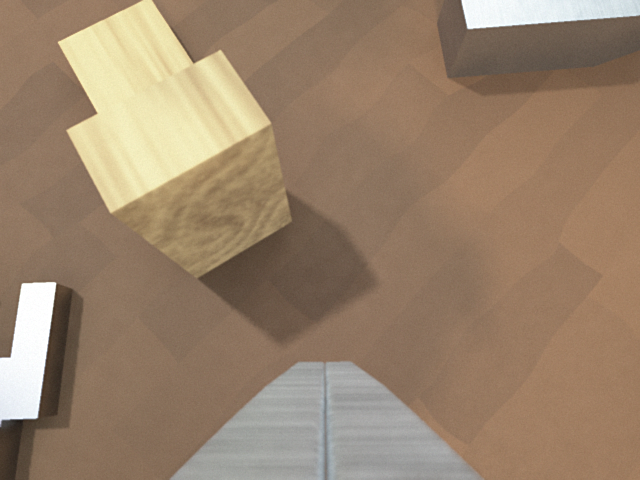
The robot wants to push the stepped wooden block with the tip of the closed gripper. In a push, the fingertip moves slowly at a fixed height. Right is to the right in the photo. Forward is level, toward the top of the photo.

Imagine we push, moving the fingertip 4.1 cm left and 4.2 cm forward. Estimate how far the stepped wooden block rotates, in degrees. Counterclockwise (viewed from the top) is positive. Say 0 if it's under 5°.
-9

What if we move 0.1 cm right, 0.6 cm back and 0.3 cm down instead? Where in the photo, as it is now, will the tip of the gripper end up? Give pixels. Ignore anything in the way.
(329, 409)
